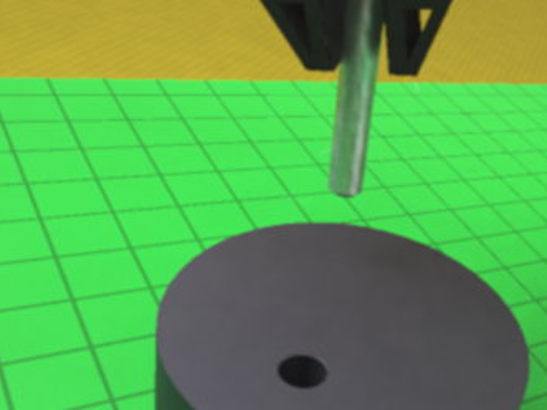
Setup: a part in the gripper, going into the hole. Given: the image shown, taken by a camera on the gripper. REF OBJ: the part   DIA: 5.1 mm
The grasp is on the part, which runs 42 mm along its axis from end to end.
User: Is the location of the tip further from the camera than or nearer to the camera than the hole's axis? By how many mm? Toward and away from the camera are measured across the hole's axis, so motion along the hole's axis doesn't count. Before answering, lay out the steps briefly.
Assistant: Tip at (344, 192), hole at (303, 370)
Gap along the axis ≈ 13.6 mm
Pushed straight in, it lands at (331, 264)
Its miss has a component of 107.7 px further from the camera
Scale that way ≈ 4.46 px/mm
Offset = 107.7 / 4.46 = 24.1 mm
=> further, 24.1 mm
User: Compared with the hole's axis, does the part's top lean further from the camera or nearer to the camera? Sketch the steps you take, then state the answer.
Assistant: If it were straight, the part would be seen about 59° from end-on
It's seen about 66° from end-on
Its top leans 66 - 59 = 7° further from the camera, so its tip points nearer to the camera
=> further
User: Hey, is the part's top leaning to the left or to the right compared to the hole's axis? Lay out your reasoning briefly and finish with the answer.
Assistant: Tip at (344, 192)
20 mm back along its center line: (360, 57)
If it were straight, that would be at (368, 64)
The difference has a component of 9.3 px to the left
At about 7.77 px/mm, that's 9.3 / 7.77 = 1.2 mm
Its top leans asin(1.2 / 20) = 3° that way, so its tip points to the right
=> left
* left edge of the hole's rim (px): (279, 366)
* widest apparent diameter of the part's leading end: 25 px
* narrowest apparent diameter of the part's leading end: 10 px
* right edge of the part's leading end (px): (356, 194)
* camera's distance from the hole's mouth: 10.1 cm
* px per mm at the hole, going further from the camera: 5.4
